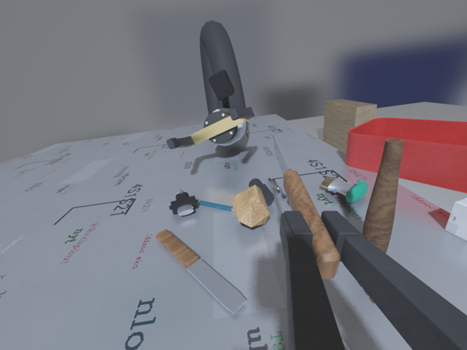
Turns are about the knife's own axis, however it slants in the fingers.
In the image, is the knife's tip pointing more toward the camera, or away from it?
Away
